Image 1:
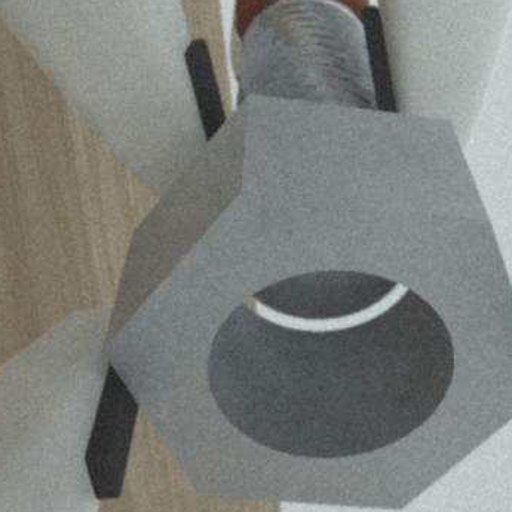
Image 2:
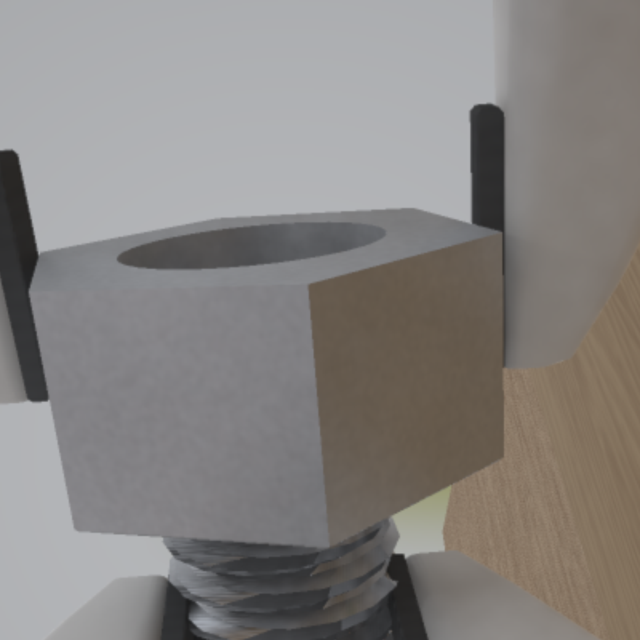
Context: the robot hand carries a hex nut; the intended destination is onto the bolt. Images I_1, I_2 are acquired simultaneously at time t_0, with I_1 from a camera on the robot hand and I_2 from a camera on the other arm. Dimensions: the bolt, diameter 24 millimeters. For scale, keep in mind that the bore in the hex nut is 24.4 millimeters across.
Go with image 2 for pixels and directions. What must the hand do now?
It's lined up and straight, so guide it straight on.
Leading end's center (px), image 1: (321, 251)
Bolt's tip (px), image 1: (322, 248)
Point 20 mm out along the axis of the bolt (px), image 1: (332, 363)
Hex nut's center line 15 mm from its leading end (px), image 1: (328, 334)
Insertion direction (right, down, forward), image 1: [-0.05, -0.50, 0.87]
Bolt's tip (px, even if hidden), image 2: (273, 458)
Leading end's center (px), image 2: (273, 452)
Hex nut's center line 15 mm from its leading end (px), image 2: (257, 302)
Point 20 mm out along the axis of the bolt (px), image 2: (251, 254)
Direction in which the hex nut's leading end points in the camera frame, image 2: [0.09, 0.93, 0.36]
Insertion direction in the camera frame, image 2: [0.09, 0.93, 0.35]
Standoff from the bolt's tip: 0.7 mm
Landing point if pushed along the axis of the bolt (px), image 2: (273, 458)
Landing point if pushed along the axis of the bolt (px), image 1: (321, 248)
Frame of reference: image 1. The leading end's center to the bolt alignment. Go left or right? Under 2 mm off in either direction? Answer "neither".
neither
